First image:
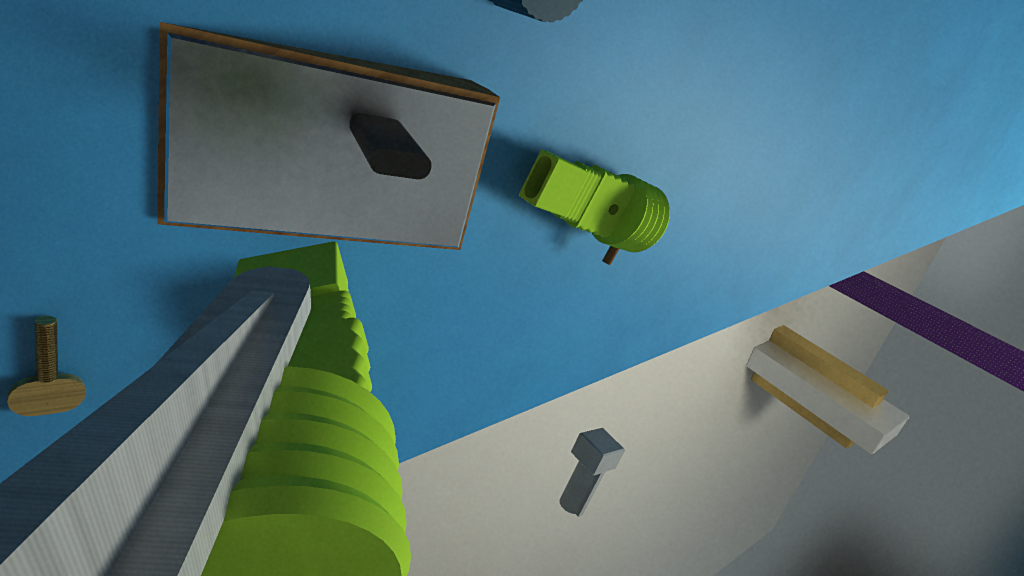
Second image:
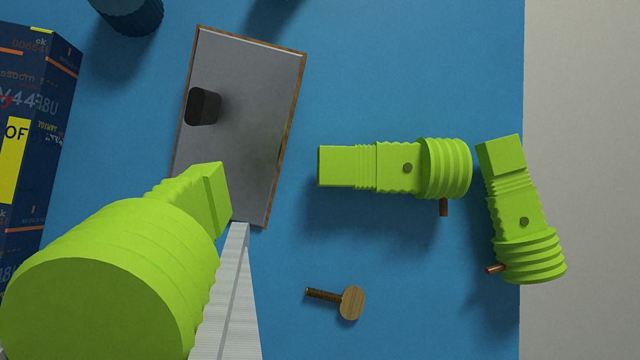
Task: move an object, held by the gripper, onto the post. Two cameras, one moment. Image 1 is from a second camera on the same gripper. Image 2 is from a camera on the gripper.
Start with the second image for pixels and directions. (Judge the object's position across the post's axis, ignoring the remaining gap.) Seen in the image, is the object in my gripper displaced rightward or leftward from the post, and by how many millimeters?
Rightward, 11.8 mm
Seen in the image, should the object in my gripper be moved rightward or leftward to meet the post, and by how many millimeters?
Leftward, 11.8 mm
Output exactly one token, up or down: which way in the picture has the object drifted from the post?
down
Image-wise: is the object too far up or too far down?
Too far down
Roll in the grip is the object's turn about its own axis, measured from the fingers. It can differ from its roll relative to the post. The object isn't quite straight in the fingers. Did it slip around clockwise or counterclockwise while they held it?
It slipped around counterclockwise, 12 degrees.
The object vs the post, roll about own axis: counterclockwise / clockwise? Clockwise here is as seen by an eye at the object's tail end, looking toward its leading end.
counterclockwise
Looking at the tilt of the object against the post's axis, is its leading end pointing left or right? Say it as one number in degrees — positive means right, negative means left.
2
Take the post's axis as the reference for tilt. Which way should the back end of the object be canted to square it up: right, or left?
It should be canted right.
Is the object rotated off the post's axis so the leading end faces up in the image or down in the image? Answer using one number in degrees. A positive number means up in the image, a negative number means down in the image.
7
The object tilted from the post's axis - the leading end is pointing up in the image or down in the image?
up
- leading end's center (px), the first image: (295, 271)
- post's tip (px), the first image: (401, 164)
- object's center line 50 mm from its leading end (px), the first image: (277, 438)
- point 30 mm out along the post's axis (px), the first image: (433, 211)
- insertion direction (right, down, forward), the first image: [-0.38, -0.50, 0.78]
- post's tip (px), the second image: (194, 106)
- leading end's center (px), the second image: (212, 190)
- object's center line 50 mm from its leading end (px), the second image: (156, 261)
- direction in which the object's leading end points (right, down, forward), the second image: [-0.03, -0.29, 0.96]
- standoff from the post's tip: 26.3 mm
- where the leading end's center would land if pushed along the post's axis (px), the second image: (226, 177)
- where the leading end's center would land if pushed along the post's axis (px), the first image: (285, 220)
